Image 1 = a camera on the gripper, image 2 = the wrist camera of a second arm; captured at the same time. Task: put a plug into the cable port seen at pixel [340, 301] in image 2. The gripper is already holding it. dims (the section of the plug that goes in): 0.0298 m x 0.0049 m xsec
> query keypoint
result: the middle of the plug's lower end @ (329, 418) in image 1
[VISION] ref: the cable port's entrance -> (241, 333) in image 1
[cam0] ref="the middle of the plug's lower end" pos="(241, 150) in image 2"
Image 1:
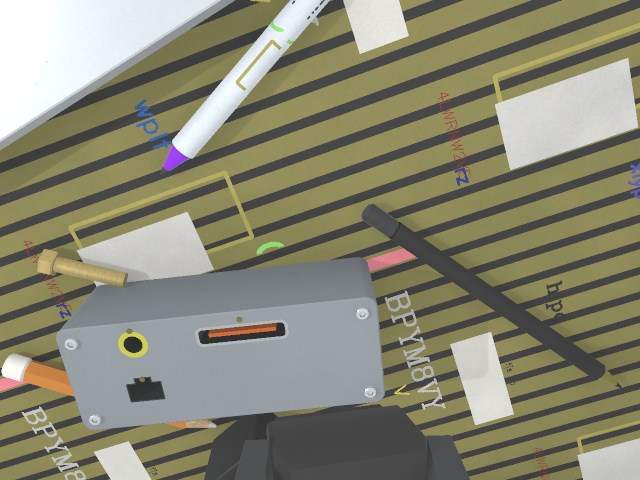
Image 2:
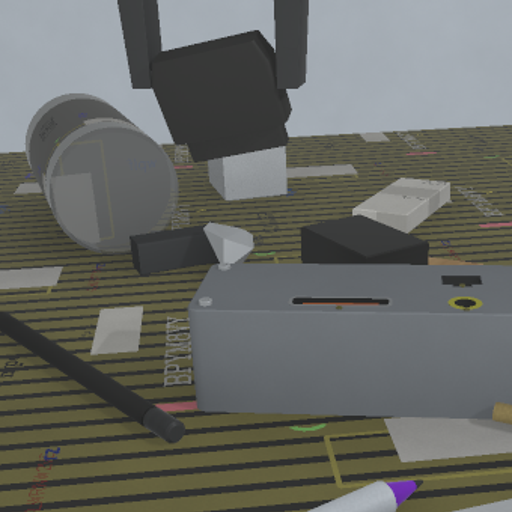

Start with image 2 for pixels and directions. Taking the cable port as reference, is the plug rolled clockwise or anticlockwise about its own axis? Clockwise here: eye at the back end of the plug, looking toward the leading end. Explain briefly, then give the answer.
Across its leading end, its midline runs from (195, 159) to (288, 142)
Matched to the cable port, that would run from (194, 161) to (289, 139)
So it's rolled about 5° clockwise
So: clockwise

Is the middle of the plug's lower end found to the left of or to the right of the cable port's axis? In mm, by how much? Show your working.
Leading end at (241, 150), cable port at (340, 301)
Gap along the axis ≈ 46.7 mm
Pushed straight in, it lands at (249, 297)
Its miss has a component of 90.4 px to the left
Scale that way ≈ 3.15 px/mm
Offset = 90.4 / 3.15 = 28.7 mm
So: left, 28.7 mm

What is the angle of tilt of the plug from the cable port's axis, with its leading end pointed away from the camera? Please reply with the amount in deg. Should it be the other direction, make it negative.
13

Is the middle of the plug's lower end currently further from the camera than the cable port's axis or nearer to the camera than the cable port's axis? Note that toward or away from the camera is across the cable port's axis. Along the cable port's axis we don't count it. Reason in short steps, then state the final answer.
Image 2: leading end at (241, 150), cable port at (340, 301)
Image 1: leading end at (329, 418), cable port at (241, 333)
Let g be the gap along the axis, d the offset away from image 2's camera, and s the offset to the right in image 2
s ≈ -28.7 mm
In image 2 it looks 45.0 mm out along the axis: 0.93 g + 0.38 d + 0.02 s = 45.0
In image 1 it looks 17.2 mm out along the axis: 0.52 g + 0.75 d + 0.41 s = 17.2
Solving: g = 46.4 mm, d = 6.5 mm
So: further
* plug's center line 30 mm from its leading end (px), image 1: (358, 474)
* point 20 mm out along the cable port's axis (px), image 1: (234, 365)
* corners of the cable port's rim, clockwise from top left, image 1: (197, 331), (284, 321), (286, 335), (200, 344)
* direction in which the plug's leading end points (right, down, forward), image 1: [-0.19, -0.09, 0.98]
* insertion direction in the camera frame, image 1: [-0.01, -0.36, 0.93]
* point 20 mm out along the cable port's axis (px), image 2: (339, 240)
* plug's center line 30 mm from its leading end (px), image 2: (207, 53)
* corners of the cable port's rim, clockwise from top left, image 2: (293, 297), (389, 298), (388, 305), (291, 304)
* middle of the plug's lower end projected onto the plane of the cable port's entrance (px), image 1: (326, 331)
